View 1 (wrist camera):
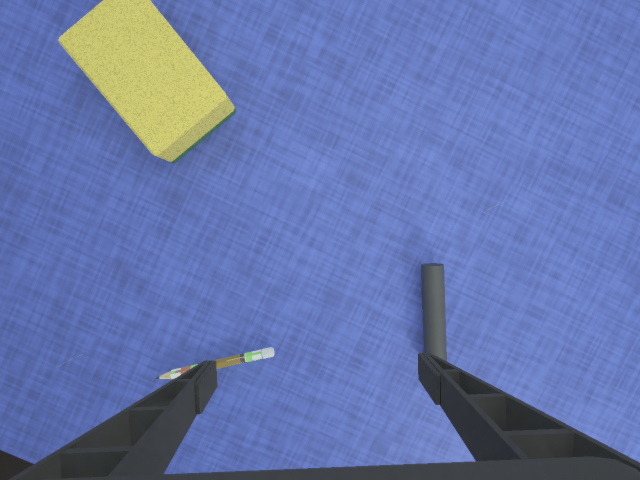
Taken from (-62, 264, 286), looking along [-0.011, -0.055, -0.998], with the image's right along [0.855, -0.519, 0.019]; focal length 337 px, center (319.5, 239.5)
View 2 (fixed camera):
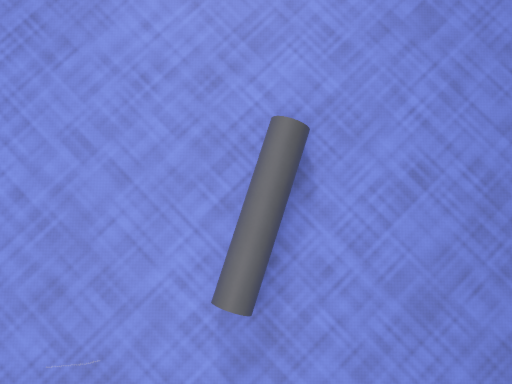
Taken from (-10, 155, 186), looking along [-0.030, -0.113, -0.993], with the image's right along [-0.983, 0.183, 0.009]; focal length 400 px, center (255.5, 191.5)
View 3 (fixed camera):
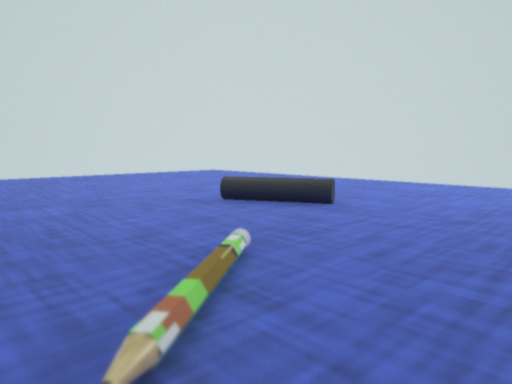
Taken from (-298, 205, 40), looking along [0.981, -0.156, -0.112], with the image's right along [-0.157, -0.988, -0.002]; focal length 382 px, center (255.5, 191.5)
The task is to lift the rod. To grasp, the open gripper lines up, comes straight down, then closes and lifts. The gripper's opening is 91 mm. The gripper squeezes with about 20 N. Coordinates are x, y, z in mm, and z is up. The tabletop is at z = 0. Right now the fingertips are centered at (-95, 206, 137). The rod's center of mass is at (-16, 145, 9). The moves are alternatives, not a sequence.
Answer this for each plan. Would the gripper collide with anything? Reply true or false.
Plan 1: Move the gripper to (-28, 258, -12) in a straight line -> true
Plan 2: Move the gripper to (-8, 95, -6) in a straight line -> true
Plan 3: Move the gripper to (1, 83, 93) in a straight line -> false
